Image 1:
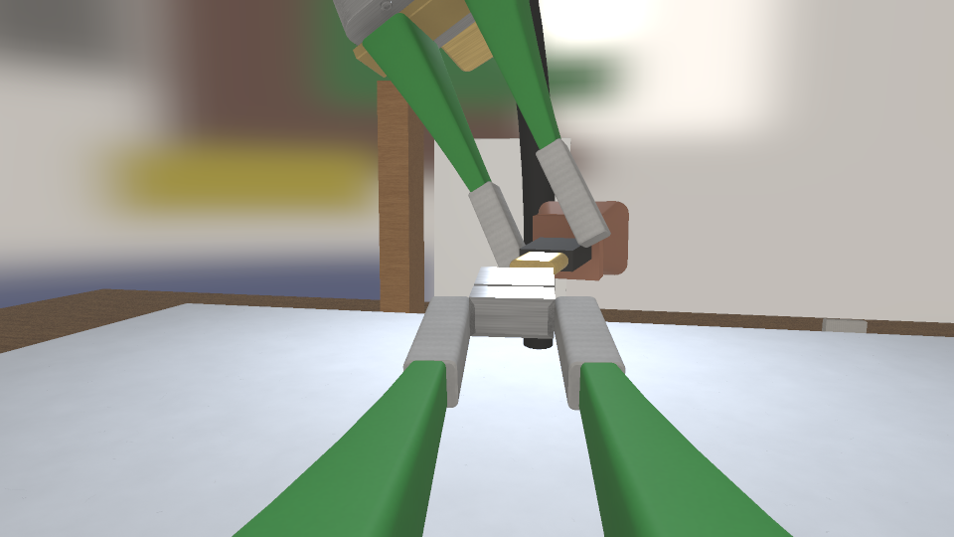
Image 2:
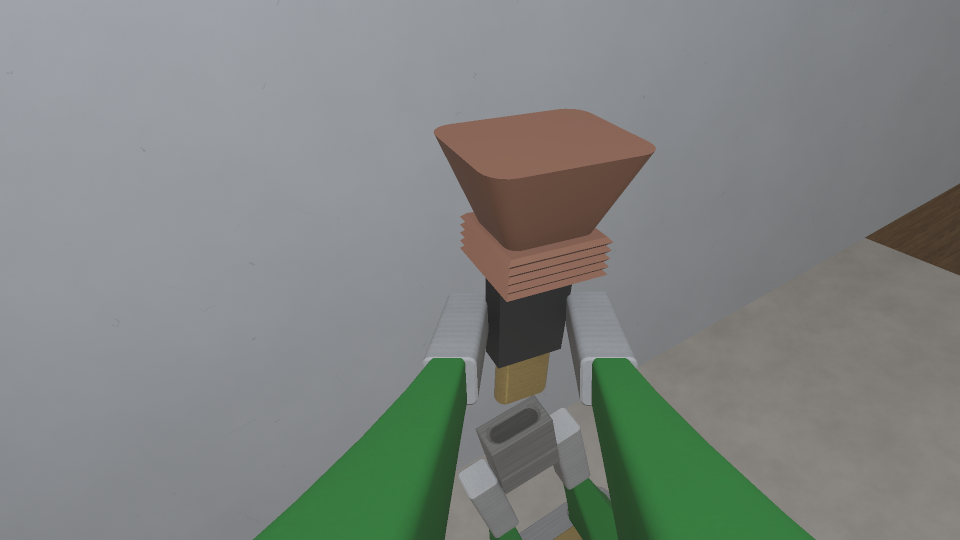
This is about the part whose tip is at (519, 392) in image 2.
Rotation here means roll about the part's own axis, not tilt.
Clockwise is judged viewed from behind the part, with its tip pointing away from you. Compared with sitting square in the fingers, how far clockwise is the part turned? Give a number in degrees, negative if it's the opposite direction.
-29
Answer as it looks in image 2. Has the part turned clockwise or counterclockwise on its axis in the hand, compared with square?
Counterclockwise
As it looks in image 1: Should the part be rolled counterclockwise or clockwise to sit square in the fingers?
Counterclockwise
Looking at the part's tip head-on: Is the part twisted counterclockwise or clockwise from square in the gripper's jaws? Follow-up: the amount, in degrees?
Clockwise, 29 degrees
